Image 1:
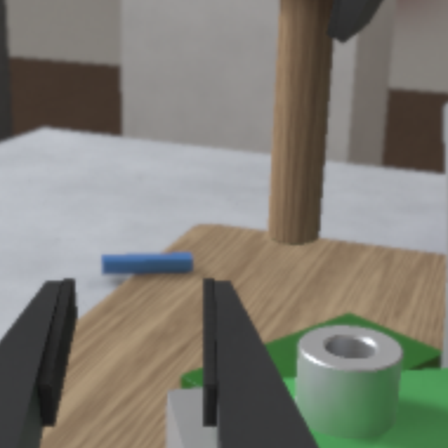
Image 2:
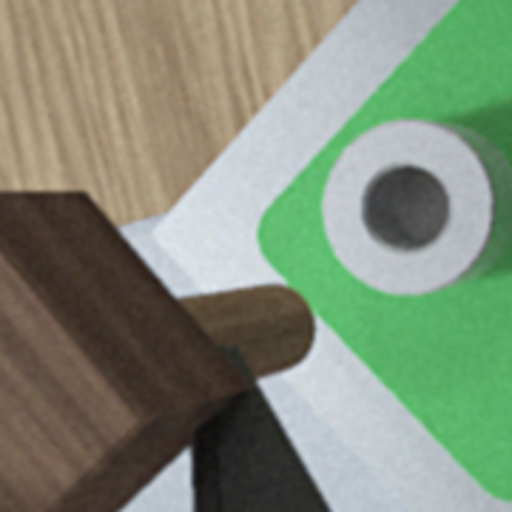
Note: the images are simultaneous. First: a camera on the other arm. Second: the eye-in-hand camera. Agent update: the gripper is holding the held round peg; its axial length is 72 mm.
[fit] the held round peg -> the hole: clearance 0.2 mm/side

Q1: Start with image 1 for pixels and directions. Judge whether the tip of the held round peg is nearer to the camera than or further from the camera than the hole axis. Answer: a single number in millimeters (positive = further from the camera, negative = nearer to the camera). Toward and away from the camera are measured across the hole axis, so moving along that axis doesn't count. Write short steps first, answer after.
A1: Image 1: tip at (293, 237), hole at (350, 346)
Image 2: tip at (274, 327), hole at (406, 207)
Let g be the gap along the axis, d the offset away from image 1's camera, and s the offset to the right in image 1
s ≈ -13.6 mm
In image 1 it looks 20.8 mm out along the axis: 0.9 g + 0.43 d + 0.02 s = 20.8
In image 2 it looks 12.7 mm across the axis (down is positive): -0.92 d - 0.38 s = 12.7
Solving: g = 27.3 mm, d = -8.2 mm
Answer: -8.2
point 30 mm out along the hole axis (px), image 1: (361, 216)
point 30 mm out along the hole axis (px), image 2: (337, 213)
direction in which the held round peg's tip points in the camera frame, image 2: [0.41, -0.07, 0.91]
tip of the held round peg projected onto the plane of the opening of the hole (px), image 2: (343, 309)
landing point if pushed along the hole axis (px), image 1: (286, 357)
